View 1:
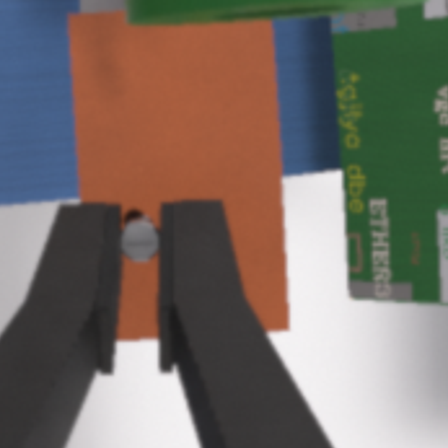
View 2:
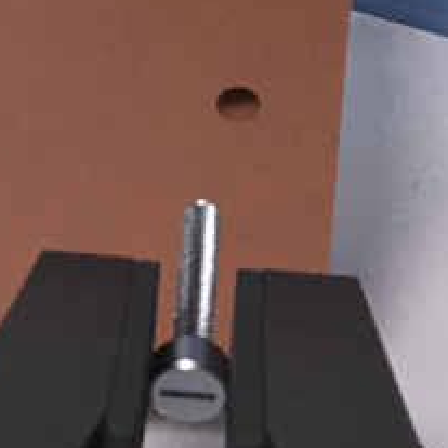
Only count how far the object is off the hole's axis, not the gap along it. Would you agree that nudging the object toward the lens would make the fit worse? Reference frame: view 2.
No
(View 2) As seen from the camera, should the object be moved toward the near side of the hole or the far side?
near
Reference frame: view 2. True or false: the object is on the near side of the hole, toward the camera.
False
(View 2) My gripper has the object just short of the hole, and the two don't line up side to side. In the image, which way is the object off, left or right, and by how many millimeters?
Left, 2.2 mm
